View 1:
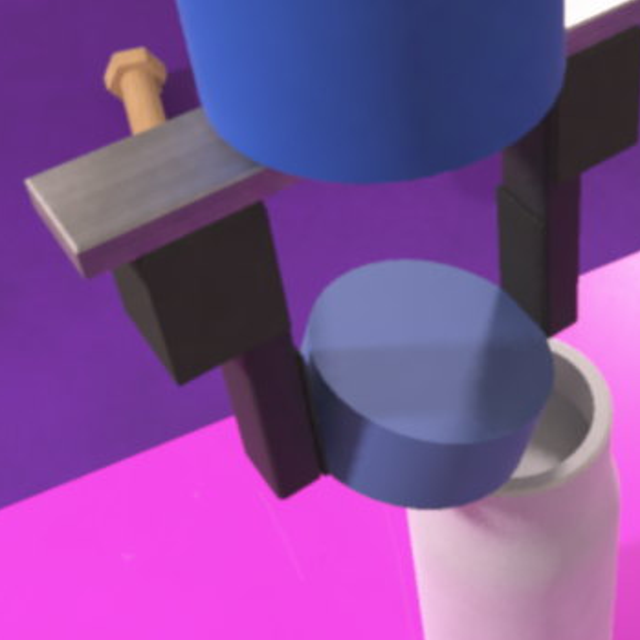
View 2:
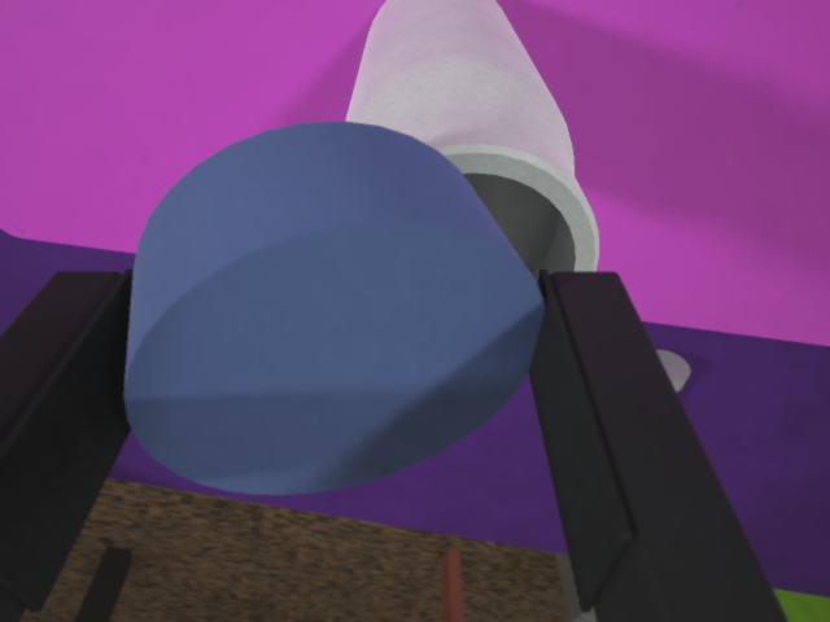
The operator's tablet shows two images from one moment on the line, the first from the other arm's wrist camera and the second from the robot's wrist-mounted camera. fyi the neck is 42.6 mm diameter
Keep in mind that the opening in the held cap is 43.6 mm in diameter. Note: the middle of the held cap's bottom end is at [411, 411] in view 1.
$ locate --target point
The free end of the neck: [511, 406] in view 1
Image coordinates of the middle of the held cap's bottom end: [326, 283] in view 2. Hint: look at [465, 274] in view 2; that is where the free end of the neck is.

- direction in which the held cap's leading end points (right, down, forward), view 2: [-0.30, -0.70, 0.65]
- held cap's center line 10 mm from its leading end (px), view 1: [423, 376]
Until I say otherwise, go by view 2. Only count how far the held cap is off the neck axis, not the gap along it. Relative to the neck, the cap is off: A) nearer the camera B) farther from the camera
A
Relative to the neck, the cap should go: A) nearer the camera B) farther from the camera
B
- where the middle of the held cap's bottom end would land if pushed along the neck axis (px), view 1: [414, 440]
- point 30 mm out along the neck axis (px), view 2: [483, 426]
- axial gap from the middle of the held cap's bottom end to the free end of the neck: 9.6 mm
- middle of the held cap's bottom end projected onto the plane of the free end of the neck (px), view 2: [334, 245]
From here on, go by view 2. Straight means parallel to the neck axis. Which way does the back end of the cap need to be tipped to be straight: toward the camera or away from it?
The back end needs to be tipped toward the camera.
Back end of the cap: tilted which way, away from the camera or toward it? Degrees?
Away from the camera, 6°
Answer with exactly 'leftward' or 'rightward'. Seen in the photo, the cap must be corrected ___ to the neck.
rightward
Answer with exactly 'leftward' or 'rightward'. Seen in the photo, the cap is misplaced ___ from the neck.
leftward
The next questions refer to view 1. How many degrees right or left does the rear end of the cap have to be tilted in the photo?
18° left.
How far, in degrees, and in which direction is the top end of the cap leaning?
18° to the right
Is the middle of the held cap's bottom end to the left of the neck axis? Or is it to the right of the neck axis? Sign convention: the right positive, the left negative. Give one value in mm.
-20.3
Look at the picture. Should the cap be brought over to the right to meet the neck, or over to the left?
right
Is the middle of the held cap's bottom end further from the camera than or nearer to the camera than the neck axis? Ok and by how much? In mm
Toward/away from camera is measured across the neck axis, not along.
6.0 mm nearer
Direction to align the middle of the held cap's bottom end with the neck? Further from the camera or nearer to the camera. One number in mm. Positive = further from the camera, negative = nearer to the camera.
6.0
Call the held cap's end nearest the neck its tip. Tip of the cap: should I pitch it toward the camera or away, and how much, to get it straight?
Away, 4°
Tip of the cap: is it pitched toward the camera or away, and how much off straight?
Toward, 4°
